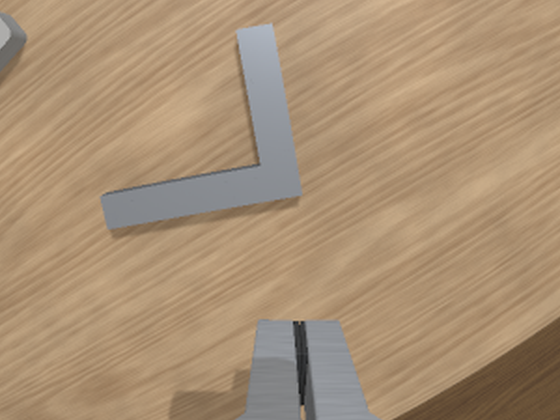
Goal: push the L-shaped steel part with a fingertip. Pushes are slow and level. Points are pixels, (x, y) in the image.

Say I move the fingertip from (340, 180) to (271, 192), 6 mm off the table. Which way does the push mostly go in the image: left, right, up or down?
left

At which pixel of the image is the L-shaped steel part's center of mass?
(226, 154)

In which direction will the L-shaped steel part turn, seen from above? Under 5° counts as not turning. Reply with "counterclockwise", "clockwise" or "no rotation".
clockwise
